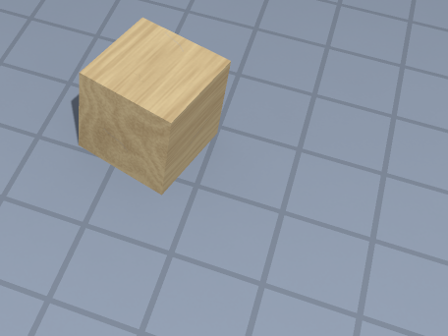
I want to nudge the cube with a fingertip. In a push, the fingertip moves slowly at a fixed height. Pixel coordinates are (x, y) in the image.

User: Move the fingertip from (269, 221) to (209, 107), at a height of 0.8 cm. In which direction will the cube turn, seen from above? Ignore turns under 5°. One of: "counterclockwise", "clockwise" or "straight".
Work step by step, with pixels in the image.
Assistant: In the image, it goes mostly up.
The center of mass is at (151, 104). Projected to the push's height, it's at (150, 120).
The push's line passes right of the center of mass.
Pushing up, right of the center of mass, turns it counterclockwise.
Answer: counterclockwise
